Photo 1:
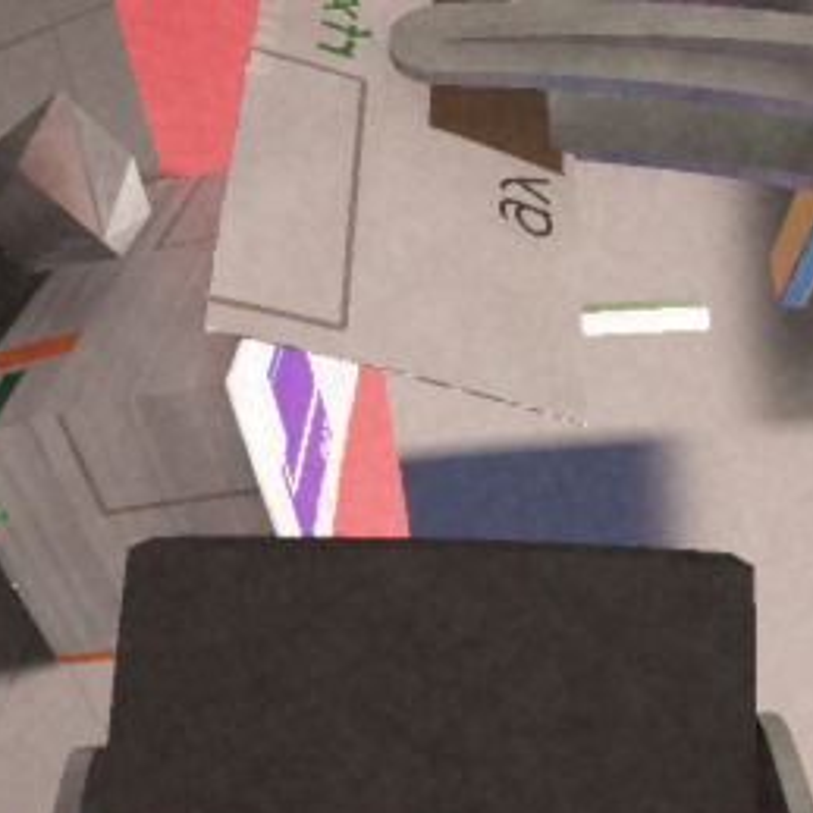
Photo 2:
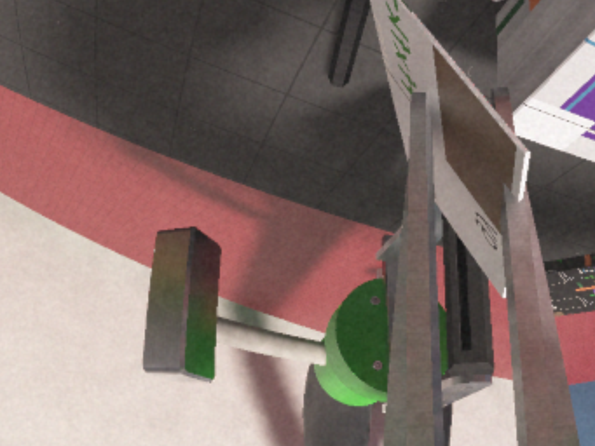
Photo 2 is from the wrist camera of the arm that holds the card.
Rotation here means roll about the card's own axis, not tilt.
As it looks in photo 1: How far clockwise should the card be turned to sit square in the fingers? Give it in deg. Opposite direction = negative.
-30
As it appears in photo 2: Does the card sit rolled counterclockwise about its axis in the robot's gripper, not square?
yes
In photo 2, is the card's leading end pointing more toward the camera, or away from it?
away
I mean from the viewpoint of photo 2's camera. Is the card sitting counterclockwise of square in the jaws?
yes
